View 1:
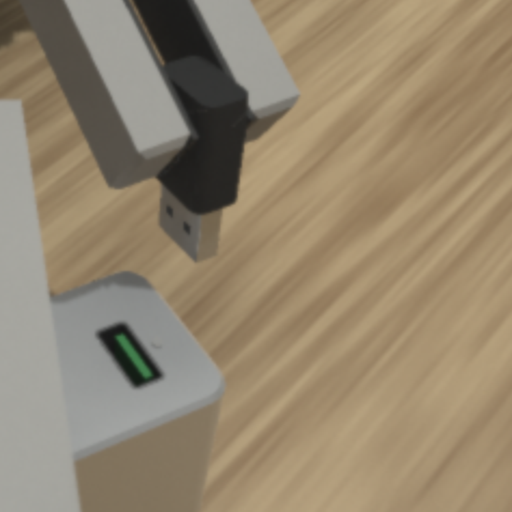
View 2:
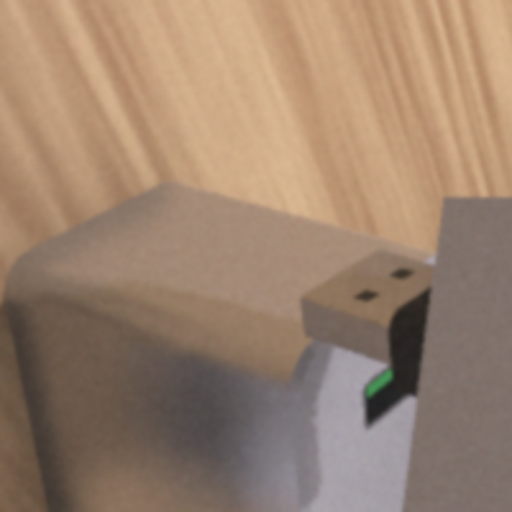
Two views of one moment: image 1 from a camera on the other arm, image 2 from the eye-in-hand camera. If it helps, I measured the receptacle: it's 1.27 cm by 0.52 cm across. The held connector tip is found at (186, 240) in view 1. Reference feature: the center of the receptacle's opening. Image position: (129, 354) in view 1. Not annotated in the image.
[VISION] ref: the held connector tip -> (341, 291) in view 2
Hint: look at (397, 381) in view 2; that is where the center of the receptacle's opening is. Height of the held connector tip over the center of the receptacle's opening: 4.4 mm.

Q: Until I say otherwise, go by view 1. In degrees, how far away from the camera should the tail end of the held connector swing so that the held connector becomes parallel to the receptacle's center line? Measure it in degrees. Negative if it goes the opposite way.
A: -5

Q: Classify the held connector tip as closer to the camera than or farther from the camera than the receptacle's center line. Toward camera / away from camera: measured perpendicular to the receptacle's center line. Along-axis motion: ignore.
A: farther
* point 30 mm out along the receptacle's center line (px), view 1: (140, 225)
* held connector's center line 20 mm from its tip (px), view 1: (196, 148)
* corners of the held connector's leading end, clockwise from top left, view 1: (157, 225), (178, 217), (217, 256), (195, 264)
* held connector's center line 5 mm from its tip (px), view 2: (380, 303)
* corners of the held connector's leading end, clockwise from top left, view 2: (297, 295), (378, 247), (382, 286), (302, 336)
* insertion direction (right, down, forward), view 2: [-0.88, -0.25, 0.41]
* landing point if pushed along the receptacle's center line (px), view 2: (305, 280)
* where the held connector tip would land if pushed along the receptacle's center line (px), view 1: (184, 257)
